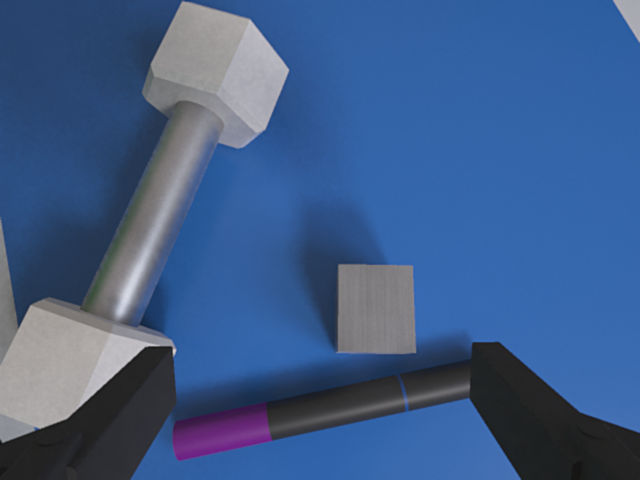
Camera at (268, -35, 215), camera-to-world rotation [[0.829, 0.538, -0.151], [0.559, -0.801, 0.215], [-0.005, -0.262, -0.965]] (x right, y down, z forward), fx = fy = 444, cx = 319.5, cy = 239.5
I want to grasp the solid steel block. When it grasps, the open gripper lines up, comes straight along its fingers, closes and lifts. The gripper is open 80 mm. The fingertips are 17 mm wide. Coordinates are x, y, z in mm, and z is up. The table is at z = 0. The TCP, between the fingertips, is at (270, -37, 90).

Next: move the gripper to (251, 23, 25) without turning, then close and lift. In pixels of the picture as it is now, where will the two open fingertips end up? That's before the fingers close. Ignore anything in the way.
(274, 230) and (452, 228)

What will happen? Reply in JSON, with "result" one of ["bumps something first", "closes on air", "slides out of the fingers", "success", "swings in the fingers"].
{"result": "closes on air"}
